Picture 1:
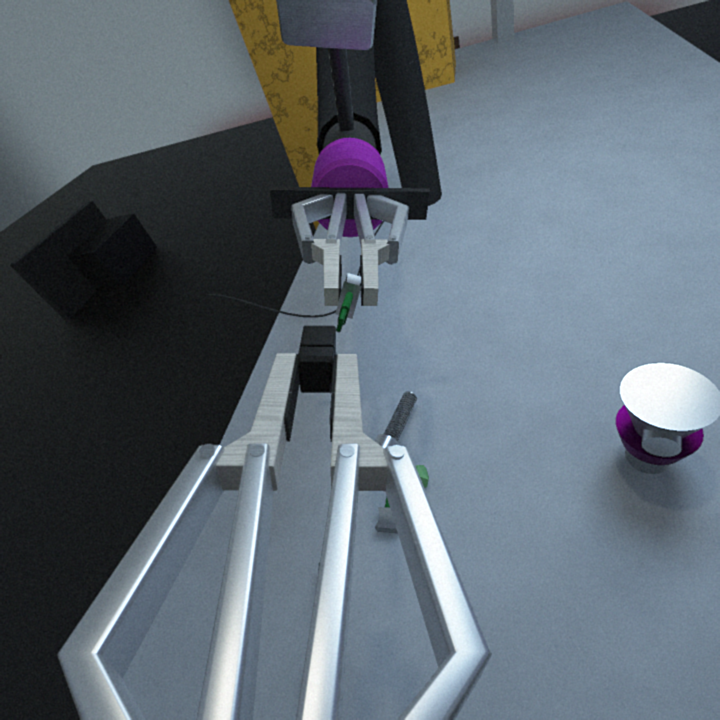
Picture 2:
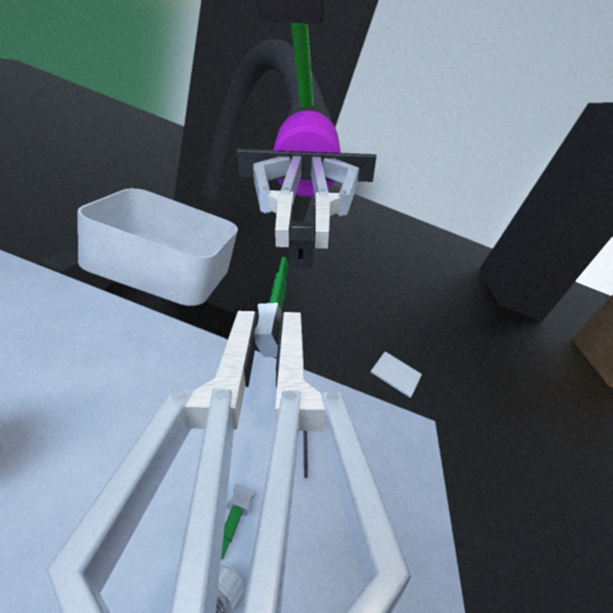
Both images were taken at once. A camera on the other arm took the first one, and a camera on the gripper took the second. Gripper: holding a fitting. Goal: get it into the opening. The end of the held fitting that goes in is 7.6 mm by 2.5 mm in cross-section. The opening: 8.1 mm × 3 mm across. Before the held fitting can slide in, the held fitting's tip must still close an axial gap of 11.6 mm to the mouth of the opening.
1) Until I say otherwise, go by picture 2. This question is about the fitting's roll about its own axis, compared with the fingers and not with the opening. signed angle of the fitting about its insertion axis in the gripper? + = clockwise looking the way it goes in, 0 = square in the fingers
-14°
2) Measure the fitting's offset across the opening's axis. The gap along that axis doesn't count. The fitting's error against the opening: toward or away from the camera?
Toward
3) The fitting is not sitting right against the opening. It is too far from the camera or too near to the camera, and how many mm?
Too near to the camera, by 1.9 mm.
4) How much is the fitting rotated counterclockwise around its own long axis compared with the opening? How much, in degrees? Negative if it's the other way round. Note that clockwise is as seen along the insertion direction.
14
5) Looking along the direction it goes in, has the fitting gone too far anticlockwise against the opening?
Yes
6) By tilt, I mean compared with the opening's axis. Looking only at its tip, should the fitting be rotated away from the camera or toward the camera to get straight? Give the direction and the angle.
Away from the camera, 11°
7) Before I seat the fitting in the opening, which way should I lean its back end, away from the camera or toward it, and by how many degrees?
Toward the camera, by 11 degrees.
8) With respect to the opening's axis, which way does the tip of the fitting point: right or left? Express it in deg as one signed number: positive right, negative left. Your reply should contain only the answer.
4
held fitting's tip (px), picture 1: (339, 325)
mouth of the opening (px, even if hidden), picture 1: (320, 343)
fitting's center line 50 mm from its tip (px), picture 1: (350, 294)
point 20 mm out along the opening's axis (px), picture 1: (323, 320)
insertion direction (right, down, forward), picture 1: [0.01, 0.59, -0.81]
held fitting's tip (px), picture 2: (285, 261)
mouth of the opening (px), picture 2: (300, 254)
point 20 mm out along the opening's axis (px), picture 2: (299, 274)
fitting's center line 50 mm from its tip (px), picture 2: (269, 335)
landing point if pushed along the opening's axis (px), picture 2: (286, 250)
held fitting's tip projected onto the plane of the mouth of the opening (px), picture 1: (338, 339)
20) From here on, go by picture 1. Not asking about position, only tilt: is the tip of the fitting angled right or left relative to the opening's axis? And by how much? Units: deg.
left, 6 degrees
